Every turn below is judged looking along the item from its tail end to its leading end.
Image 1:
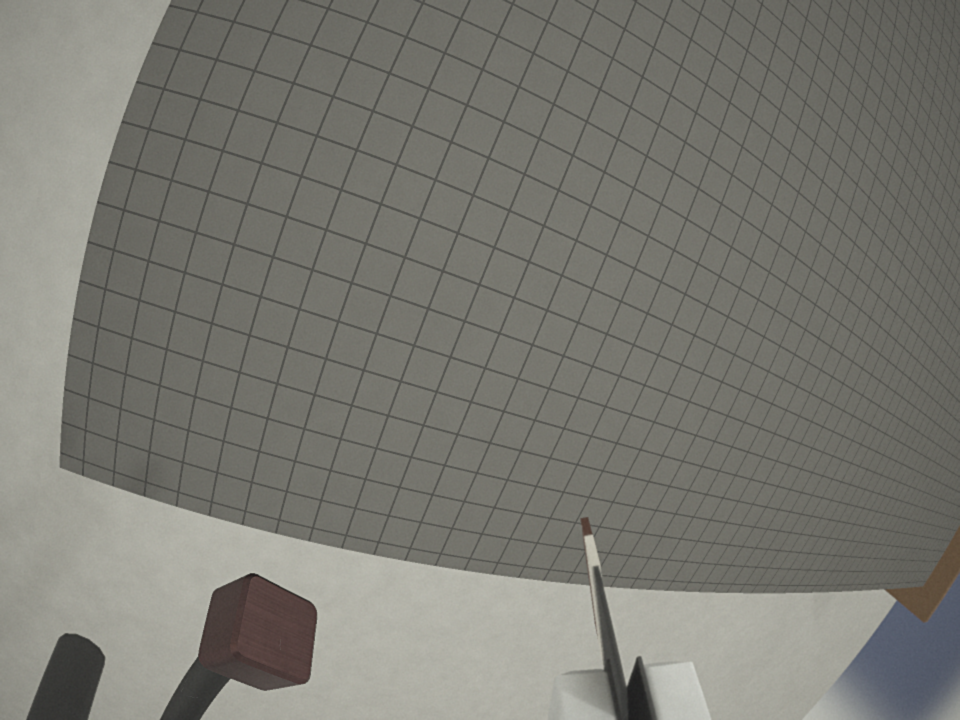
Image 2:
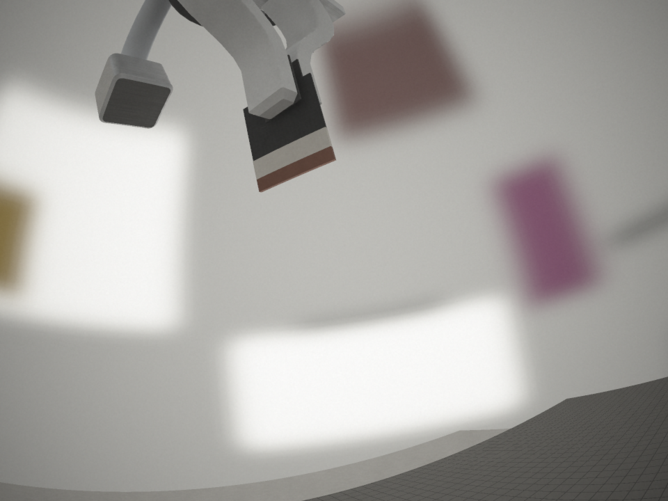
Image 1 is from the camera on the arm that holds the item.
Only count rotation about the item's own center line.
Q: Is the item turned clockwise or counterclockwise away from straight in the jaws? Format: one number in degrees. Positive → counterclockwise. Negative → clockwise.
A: 12
